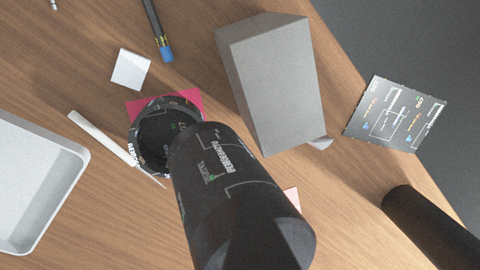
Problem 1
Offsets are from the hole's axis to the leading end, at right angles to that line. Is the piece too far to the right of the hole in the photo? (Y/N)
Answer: Y
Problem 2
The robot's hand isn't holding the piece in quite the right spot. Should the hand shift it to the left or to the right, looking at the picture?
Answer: It should shift it to the left.
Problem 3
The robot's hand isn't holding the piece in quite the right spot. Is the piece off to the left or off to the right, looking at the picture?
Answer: It's off to the right.
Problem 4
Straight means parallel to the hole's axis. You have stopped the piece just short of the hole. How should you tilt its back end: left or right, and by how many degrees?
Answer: Left, 10.8°
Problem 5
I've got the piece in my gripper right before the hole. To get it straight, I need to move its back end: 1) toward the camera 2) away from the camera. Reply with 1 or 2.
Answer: 1
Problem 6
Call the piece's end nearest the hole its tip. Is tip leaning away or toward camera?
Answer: toward
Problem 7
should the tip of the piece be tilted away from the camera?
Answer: yes
